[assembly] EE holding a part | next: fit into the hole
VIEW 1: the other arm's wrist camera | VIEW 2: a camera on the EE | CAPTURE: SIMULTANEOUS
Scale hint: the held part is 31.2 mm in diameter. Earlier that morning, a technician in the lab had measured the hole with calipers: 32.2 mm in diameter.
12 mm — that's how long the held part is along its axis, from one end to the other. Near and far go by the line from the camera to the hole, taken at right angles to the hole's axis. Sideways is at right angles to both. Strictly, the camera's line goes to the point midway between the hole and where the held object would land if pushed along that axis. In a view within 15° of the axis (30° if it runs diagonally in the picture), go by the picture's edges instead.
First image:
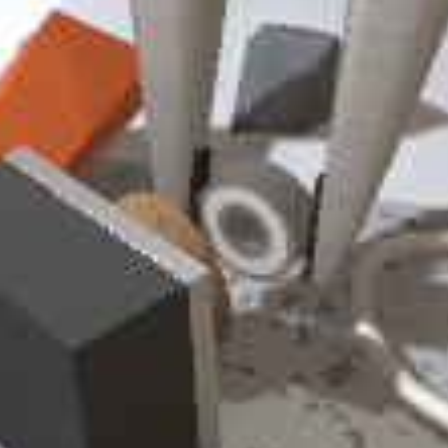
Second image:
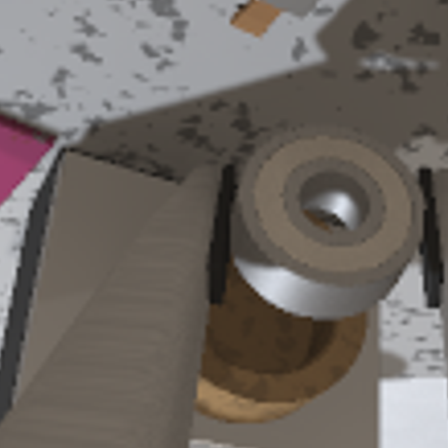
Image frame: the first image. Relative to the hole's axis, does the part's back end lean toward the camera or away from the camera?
away
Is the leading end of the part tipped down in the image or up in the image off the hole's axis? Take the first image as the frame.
down
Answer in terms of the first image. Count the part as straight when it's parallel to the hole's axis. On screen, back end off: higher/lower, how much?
Higher, 8°
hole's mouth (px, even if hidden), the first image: [172, 272]
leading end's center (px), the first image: [244, 231]
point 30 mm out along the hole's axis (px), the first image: [258, 222]
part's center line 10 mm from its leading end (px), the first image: [264, 213]
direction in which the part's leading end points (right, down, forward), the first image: [-0.64, 0.46, -0.62]
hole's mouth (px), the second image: [261, 291]
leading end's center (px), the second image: [318, 237]
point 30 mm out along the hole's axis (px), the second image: [331, 225]
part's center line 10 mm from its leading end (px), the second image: [331, 208]
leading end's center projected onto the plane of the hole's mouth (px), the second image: [261, 291]
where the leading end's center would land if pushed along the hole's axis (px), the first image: [172, 272]
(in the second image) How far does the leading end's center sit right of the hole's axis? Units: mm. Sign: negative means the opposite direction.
-0.1
